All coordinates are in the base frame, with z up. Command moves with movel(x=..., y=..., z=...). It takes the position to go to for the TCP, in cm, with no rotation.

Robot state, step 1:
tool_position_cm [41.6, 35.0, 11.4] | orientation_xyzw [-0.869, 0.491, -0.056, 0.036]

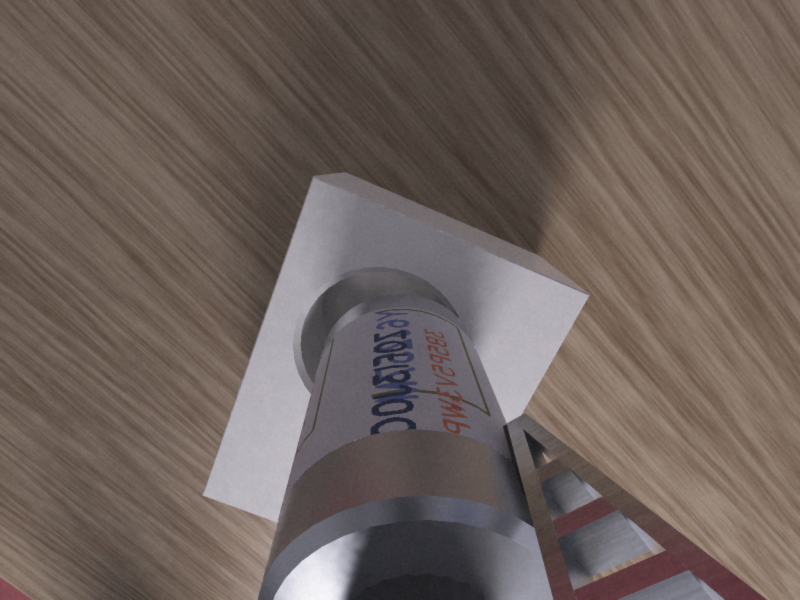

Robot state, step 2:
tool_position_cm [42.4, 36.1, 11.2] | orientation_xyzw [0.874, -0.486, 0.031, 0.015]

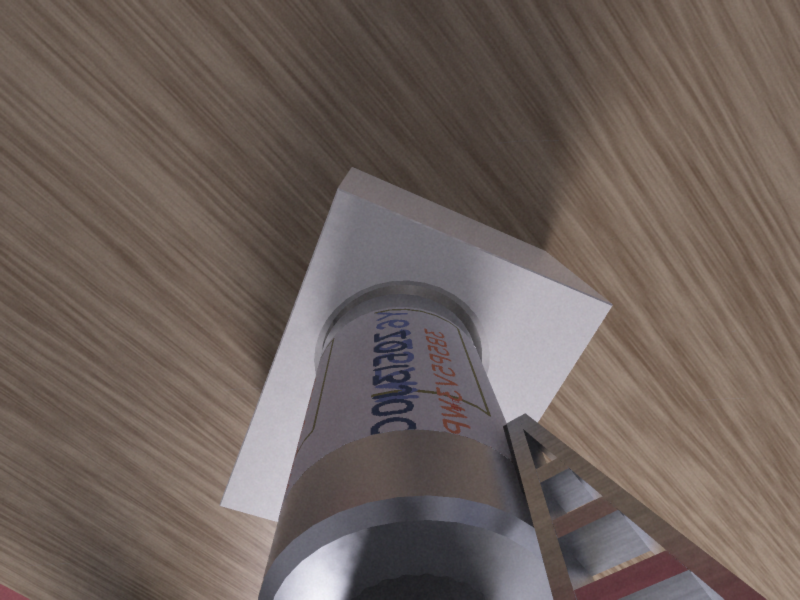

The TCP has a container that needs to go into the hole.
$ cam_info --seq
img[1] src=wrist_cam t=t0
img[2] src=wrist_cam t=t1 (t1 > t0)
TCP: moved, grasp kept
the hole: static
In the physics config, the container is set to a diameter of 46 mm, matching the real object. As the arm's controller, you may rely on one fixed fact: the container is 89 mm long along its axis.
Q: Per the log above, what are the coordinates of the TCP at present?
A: [42.4, 36.1, 11.2]

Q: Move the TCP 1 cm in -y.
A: movel(x=42.4, y=35.1, z=11.2)

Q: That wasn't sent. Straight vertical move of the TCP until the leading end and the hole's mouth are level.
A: movel(x=42.4, y=36.1, z=11.2)

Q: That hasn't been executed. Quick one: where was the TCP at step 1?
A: [41.6, 35.0, 11.4]
